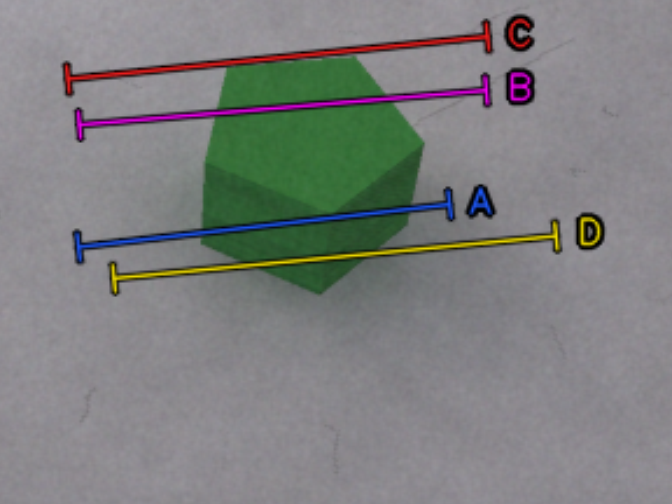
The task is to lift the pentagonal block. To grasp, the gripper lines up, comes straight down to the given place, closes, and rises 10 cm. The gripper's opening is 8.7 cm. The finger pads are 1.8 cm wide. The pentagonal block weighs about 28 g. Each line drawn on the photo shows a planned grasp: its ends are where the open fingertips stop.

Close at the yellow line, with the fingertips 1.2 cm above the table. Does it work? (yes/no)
no
